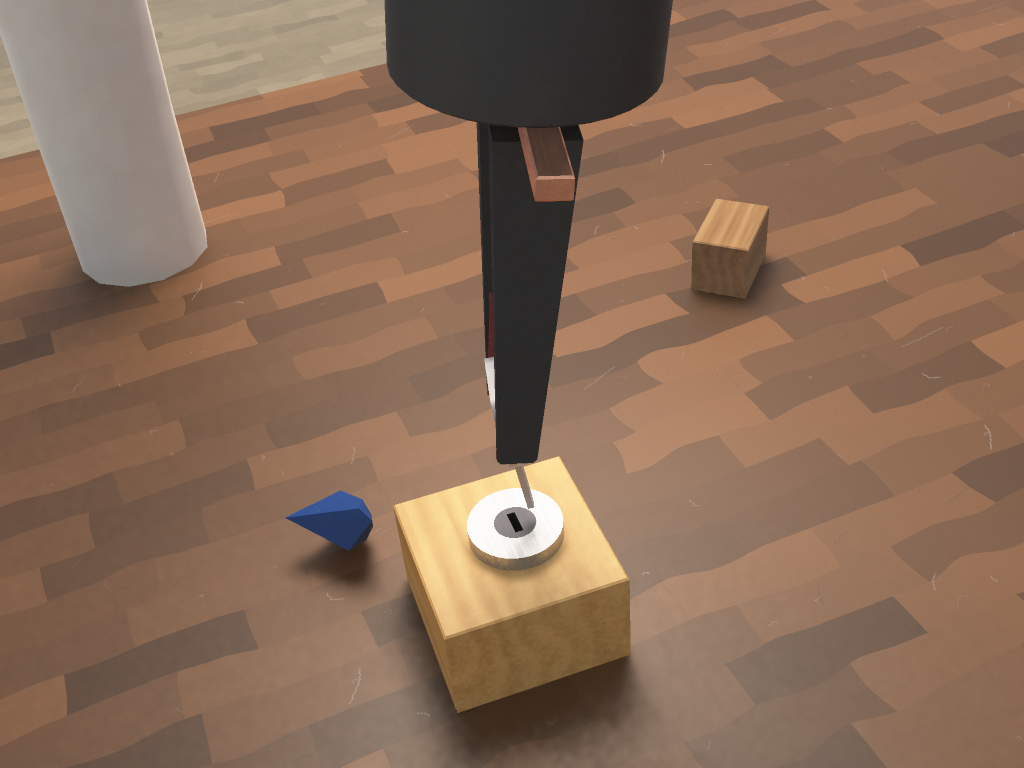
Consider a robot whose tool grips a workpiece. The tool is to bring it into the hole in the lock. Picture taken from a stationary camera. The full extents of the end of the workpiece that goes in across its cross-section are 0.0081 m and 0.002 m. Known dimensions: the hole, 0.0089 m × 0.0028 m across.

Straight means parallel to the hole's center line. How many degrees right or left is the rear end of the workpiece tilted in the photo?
8.0° left.

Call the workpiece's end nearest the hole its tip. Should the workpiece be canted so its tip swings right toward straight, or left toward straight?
Left

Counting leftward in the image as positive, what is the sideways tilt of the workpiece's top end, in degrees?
8.0°

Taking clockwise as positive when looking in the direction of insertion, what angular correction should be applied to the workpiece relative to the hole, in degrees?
-13.2°

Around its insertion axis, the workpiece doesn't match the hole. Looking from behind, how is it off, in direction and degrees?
Clockwise by 13.2°

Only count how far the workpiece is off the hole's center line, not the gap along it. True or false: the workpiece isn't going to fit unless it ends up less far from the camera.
True

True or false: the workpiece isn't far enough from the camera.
False

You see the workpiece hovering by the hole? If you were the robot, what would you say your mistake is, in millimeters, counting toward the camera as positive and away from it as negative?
-2 mm

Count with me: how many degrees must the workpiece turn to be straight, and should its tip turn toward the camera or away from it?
4.0 degrees, toward the camera.

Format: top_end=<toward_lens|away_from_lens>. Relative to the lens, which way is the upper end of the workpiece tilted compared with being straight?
top_end=toward_lens

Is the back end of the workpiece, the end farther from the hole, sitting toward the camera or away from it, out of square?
Toward the camera

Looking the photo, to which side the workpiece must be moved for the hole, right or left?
Left
